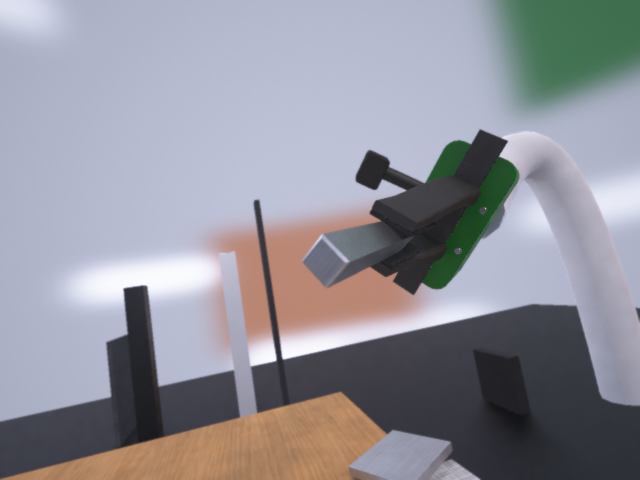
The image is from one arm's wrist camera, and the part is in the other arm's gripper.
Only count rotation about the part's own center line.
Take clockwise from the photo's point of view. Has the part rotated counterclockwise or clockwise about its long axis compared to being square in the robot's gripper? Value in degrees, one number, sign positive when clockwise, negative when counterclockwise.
13
